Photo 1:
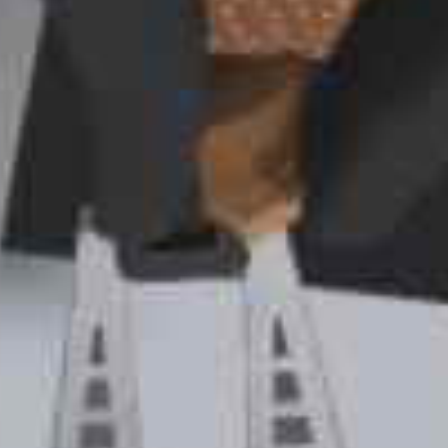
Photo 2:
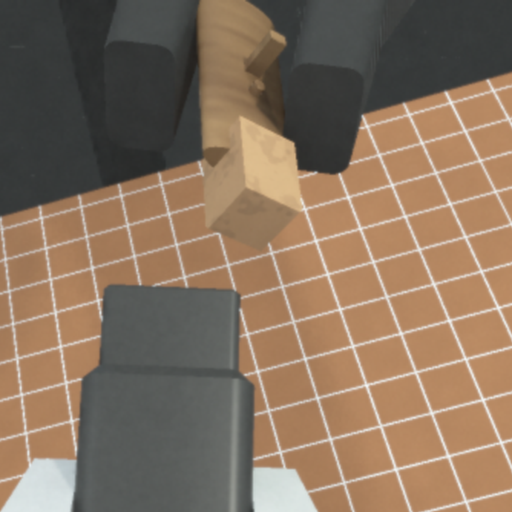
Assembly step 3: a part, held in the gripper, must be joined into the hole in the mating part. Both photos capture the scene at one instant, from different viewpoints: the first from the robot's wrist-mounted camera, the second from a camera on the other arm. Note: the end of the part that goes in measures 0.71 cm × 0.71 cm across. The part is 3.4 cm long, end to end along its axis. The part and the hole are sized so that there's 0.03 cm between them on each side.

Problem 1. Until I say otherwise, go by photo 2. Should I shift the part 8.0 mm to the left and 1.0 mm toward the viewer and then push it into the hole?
No. Swing the part's back end 3.9° to the right and 17.0° toward the viewer, pivoting on its tip. Turn it 30.9° clockwise, as seen from its back end. Then make that move, and slide it straight in.

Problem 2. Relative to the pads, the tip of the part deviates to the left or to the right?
right

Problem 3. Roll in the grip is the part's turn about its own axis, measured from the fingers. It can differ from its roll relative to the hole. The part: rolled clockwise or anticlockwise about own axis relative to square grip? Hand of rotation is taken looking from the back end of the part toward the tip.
anticlockwise

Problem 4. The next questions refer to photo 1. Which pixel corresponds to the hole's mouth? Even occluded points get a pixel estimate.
(179, 215)

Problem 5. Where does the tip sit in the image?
(256, 205)

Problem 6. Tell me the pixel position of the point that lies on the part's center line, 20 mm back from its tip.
(250, 143)

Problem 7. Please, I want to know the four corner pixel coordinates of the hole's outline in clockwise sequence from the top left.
(143, 183), (211, 179), (215, 247), (148, 250)

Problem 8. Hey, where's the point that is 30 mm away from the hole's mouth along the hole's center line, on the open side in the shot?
(180, 217)

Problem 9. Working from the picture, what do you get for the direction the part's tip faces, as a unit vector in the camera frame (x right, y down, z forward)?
[0.21, 0.34, 0.92]

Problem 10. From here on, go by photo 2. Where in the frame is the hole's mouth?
(171, 311)

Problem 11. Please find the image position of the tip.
(253, 220)

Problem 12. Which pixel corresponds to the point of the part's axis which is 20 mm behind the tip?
(242, 89)

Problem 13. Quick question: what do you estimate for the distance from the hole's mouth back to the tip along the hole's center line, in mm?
10.6 mm

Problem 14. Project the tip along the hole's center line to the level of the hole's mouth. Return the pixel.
(251, 316)

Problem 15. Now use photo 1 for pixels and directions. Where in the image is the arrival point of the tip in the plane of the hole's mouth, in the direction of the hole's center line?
(251, 205)
